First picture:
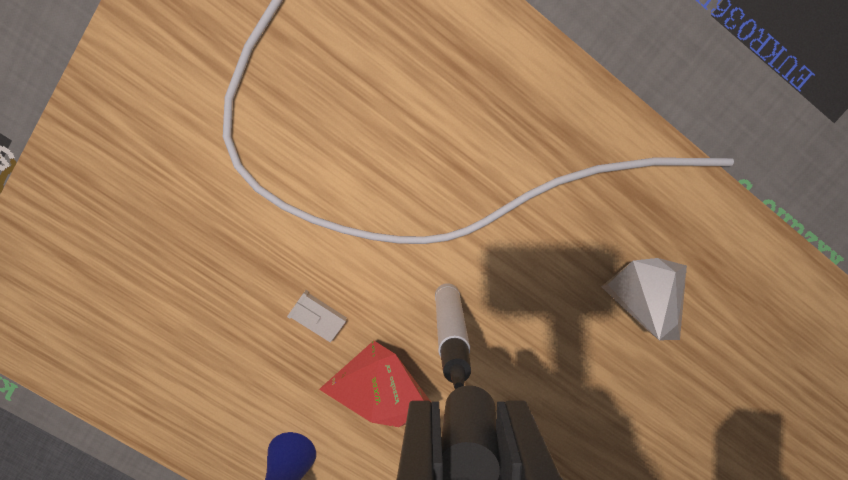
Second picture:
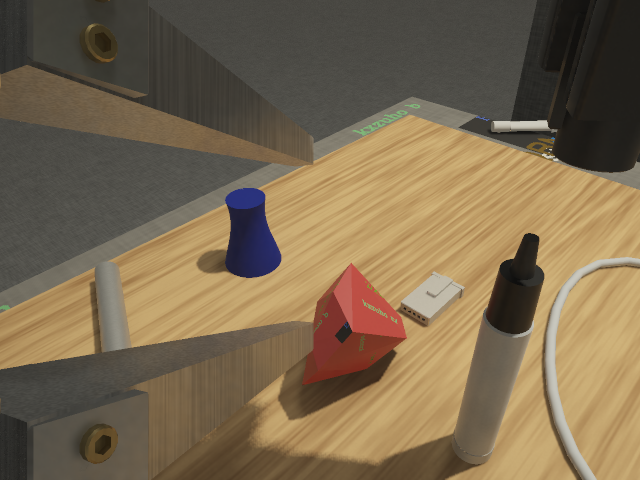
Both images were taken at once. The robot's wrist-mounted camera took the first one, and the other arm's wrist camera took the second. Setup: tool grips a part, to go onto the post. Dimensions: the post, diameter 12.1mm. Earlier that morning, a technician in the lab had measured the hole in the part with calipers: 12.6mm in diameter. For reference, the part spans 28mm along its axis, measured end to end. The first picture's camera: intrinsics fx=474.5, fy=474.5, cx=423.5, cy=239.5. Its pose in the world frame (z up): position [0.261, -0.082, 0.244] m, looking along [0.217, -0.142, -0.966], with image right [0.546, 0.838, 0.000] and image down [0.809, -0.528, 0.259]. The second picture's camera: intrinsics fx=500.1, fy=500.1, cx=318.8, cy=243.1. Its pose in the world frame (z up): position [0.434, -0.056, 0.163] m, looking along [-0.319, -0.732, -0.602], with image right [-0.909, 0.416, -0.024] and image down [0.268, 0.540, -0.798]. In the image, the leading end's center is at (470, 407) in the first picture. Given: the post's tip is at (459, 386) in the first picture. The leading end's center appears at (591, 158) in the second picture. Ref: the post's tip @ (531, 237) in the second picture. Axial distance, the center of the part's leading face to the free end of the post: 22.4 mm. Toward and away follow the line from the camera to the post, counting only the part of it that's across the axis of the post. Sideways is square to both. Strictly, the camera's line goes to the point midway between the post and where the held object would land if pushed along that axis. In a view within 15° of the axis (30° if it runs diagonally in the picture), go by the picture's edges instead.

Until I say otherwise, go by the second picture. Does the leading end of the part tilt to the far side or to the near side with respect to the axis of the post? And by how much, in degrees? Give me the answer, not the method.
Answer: 6° to the near side
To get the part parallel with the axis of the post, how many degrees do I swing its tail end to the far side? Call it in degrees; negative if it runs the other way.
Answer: -6
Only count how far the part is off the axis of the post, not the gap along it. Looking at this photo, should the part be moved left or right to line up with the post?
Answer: It should be moved left.
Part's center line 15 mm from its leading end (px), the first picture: (469, 437)
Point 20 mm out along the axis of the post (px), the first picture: (463, 421)
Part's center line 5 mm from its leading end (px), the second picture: (599, 135)
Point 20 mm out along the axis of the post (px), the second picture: (553, 163)
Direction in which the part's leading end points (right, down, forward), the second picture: [-0.03, 0.85, 0.52]
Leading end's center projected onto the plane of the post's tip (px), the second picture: (562, 243)
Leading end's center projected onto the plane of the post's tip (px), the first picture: (464, 370)
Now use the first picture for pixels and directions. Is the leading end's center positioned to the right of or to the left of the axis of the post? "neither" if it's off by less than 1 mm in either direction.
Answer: Right
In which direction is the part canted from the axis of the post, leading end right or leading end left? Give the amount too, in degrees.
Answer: 6° right
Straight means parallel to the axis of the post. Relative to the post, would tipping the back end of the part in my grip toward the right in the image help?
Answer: Yes
